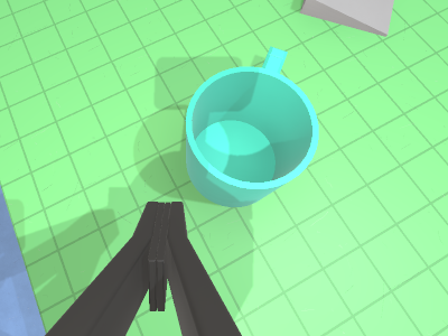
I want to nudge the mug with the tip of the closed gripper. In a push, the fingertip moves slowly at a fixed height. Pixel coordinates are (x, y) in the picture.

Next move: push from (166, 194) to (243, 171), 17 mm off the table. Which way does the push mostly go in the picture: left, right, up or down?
right

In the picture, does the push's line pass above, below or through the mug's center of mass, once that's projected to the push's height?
Below it

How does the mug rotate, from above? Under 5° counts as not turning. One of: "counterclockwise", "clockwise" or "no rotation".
counterclockwise
